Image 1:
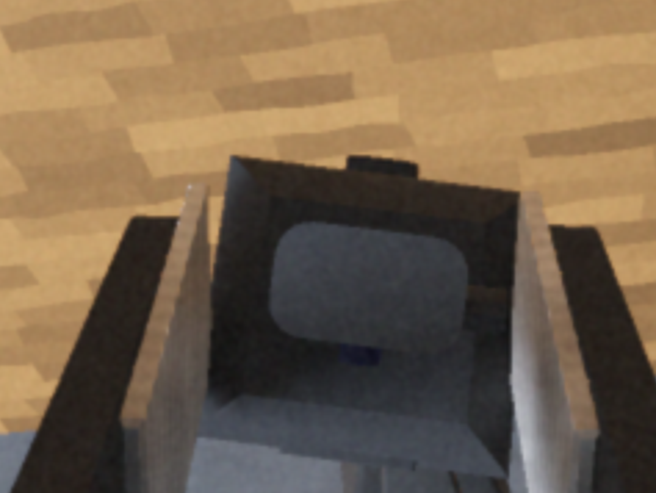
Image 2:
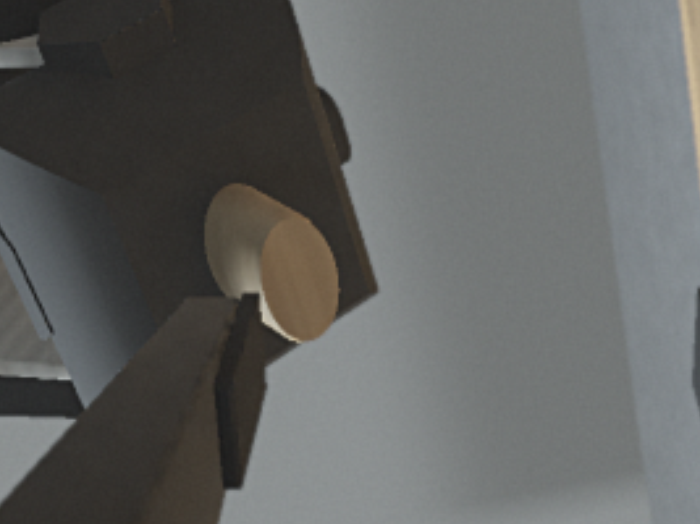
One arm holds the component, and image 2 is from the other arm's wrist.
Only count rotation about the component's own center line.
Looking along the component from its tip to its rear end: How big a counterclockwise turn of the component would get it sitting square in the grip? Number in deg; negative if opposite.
-6
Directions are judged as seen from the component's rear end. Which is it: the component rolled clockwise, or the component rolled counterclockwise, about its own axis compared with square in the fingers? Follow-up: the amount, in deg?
clockwise, 6°
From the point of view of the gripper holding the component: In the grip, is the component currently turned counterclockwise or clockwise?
clockwise
